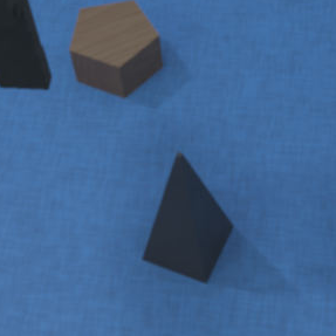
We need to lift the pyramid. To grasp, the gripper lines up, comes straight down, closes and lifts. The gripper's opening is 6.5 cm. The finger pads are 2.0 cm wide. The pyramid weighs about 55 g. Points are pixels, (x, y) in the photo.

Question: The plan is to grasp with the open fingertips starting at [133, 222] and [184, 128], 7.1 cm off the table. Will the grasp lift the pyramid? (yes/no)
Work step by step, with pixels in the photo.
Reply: Way in: clear.
The fingers overlap it by 2.1 cm from their tips.
Width at the pads: 1.2 cm
Once gripped, the pads press on it about 10° from head-on.
Weight: about 55 g
Center of mass: [186, 222], 0.4 cm horizontally from the middle of where it's gripped
The pads can hold that.
Answer: yes
